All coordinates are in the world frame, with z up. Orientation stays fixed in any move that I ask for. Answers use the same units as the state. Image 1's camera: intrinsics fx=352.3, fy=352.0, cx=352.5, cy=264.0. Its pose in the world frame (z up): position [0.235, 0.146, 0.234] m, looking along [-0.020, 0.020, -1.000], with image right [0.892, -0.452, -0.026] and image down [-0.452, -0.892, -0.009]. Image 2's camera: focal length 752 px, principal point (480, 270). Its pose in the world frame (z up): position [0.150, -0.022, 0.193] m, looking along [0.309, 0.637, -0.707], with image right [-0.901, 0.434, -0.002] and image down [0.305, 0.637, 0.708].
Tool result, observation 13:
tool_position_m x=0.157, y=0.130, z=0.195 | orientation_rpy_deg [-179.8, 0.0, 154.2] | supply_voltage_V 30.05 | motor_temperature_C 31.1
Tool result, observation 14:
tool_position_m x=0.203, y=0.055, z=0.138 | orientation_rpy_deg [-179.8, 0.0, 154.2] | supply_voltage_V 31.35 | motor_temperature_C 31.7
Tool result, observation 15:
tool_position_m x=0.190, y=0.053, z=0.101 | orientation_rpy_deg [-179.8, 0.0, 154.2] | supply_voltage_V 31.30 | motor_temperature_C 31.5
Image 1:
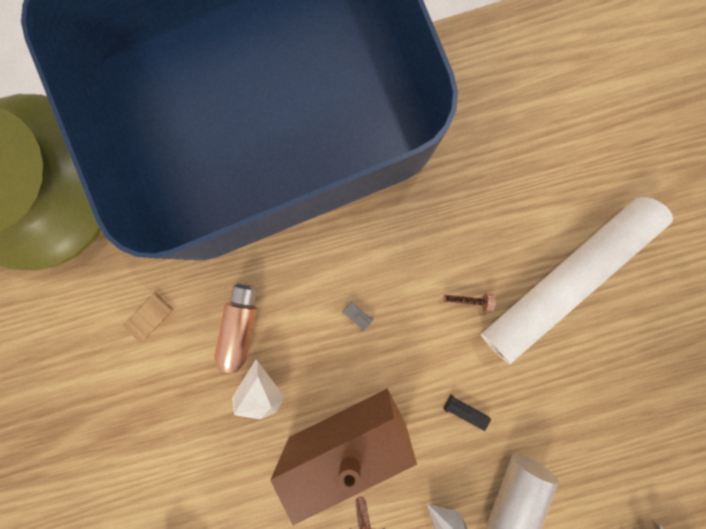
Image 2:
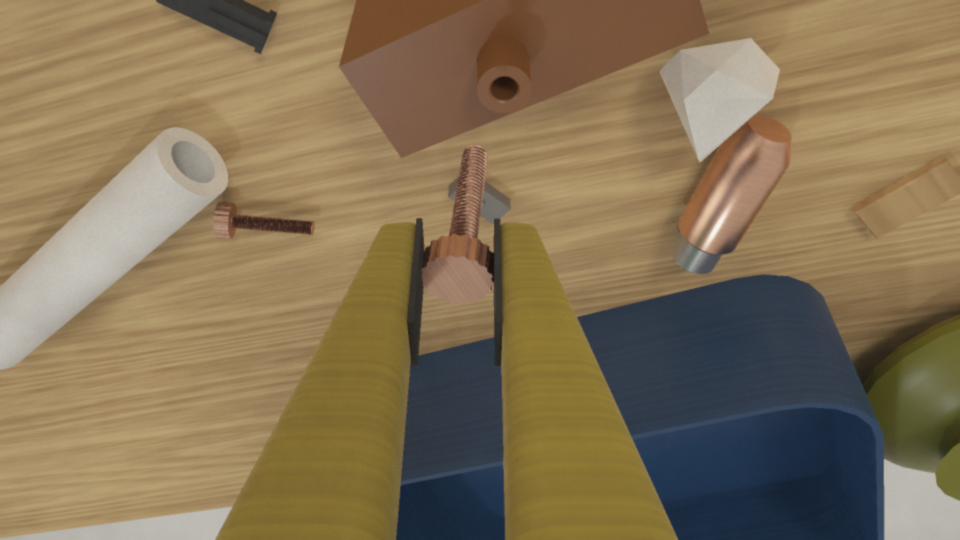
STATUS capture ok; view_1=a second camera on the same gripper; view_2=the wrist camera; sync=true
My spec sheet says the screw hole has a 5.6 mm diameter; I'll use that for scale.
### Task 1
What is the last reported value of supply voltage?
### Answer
31.30 V

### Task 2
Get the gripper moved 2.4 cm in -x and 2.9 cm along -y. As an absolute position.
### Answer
x=0.166, y=0.024, z=0.101

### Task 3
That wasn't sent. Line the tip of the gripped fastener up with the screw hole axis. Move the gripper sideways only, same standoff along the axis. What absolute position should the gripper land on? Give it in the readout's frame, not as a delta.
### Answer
x=0.184, y=0.054, z=0.101
